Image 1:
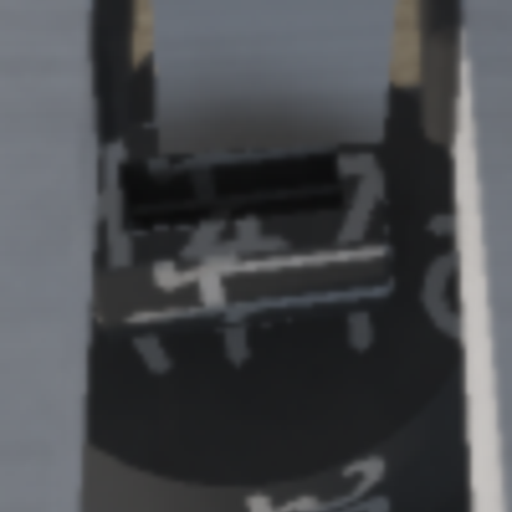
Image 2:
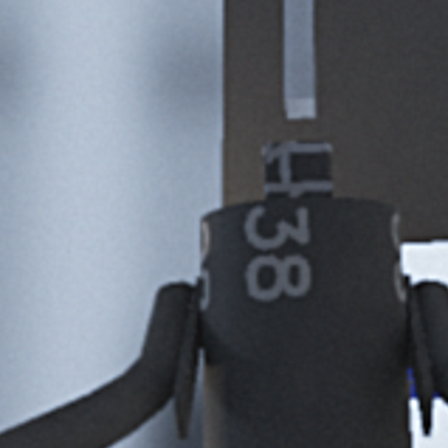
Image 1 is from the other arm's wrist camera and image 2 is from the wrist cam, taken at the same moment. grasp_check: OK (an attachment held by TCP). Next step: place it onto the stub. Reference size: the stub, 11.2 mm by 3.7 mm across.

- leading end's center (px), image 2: (297,157)
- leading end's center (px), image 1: (229,185)
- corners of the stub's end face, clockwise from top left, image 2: (285,98), (314,98), (314,117), (288,117)
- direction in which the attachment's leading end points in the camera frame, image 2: [-0.04, -0.92, 0.39]
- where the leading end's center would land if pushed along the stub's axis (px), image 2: (296,111)

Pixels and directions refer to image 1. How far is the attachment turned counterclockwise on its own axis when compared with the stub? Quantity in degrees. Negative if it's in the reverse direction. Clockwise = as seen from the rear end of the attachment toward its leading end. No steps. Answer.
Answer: -0.7
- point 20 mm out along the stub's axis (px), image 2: (303,260)
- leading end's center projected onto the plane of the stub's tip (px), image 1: (229,127)
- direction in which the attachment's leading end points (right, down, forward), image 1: [-0.07, -0.59, -0.80]
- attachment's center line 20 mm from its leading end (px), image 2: (303,307)

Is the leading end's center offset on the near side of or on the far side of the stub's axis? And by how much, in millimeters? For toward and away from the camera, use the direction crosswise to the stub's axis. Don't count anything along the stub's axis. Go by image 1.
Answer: 0.7 mm to the near side
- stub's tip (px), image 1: (268,115)
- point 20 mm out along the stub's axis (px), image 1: (264,290)
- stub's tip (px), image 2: (300,108)

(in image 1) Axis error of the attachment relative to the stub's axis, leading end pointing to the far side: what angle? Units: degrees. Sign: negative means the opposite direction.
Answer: -1.9

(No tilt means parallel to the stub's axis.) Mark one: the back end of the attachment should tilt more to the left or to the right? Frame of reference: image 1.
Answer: left
